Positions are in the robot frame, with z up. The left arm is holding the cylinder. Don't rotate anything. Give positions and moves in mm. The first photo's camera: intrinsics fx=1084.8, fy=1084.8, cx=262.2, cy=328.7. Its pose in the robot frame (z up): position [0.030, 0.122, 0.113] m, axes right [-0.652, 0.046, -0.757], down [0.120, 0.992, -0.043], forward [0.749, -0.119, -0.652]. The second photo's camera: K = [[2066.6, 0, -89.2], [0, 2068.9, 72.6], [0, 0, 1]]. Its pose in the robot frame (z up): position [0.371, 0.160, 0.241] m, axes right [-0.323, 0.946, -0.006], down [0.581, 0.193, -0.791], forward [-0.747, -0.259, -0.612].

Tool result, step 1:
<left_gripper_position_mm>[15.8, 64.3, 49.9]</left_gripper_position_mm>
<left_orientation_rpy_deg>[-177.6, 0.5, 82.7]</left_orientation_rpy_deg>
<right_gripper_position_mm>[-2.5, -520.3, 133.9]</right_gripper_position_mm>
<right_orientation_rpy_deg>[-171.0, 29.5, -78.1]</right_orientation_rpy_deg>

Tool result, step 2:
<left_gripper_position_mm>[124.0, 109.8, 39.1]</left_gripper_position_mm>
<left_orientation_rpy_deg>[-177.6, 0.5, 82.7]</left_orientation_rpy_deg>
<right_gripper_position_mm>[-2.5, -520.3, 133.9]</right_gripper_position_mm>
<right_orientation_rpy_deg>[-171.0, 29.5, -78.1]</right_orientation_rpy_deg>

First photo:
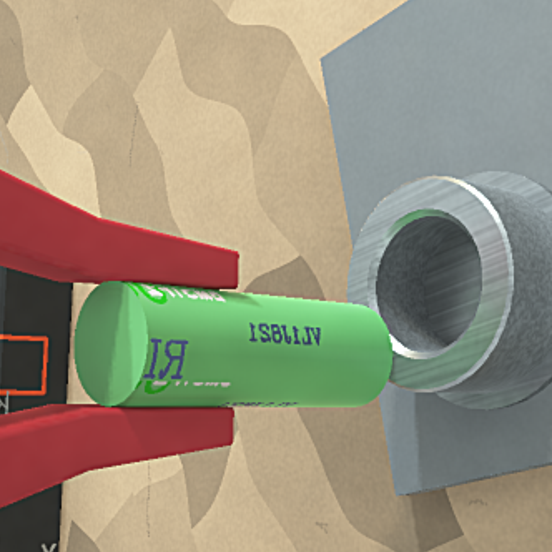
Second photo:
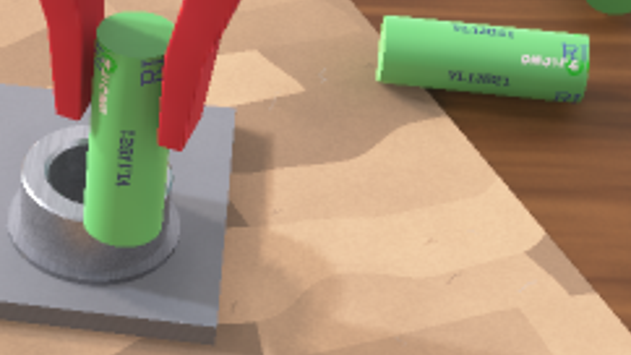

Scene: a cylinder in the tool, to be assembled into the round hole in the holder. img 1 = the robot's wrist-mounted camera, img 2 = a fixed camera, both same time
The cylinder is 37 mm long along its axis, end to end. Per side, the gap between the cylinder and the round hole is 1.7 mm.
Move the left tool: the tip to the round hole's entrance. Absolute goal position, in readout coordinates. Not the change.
[112.6, 102.5, 38.7]
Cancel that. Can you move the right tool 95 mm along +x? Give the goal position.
[92.5, -520.3, 133.9]
